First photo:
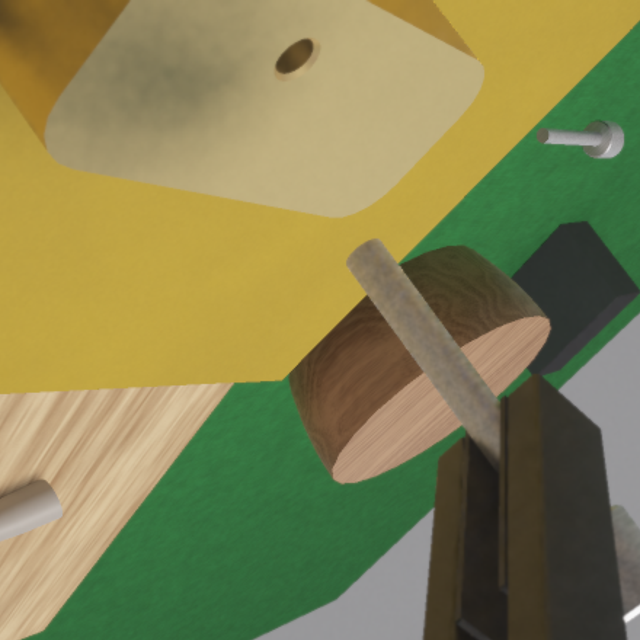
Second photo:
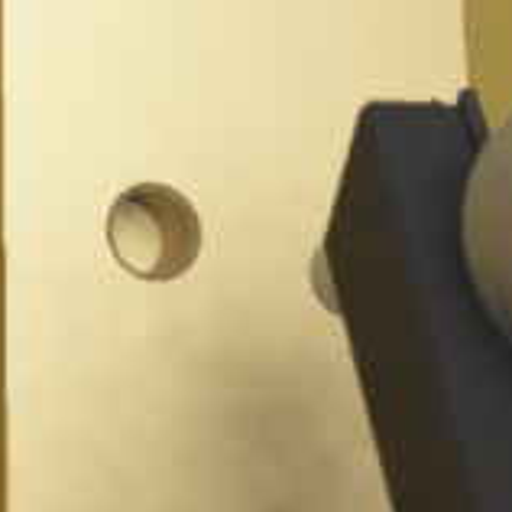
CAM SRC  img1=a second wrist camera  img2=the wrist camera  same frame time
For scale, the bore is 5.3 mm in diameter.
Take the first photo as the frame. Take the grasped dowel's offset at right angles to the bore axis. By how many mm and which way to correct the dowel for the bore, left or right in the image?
7.0 mm right
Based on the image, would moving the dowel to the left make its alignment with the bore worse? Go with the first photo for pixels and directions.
Yes
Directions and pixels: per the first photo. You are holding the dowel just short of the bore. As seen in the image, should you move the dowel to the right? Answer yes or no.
Yes
